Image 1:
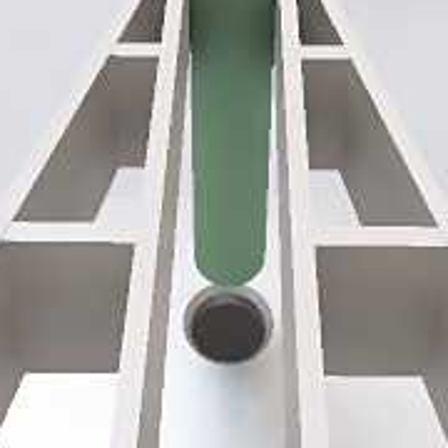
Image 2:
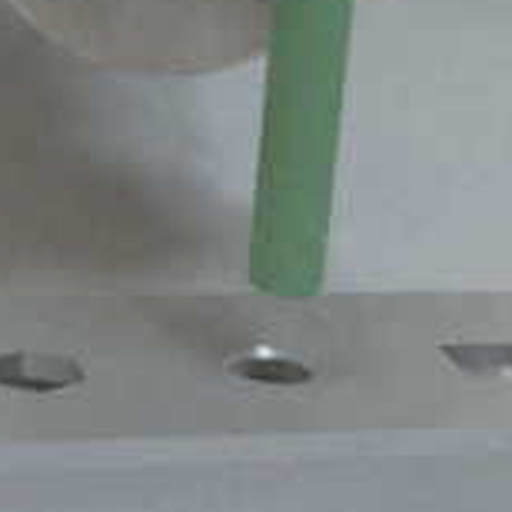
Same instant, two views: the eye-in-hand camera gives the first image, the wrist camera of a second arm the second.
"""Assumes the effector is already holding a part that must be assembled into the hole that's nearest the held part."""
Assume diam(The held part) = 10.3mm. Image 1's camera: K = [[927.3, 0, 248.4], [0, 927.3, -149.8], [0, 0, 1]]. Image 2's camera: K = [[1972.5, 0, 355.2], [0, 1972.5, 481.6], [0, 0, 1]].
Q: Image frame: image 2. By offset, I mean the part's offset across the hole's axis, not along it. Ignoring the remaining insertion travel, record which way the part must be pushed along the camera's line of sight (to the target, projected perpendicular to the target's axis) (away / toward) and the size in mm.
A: Away, 2 mm
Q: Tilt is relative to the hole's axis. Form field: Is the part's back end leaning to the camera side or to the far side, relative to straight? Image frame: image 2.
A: The back end leans 2° to the far side.
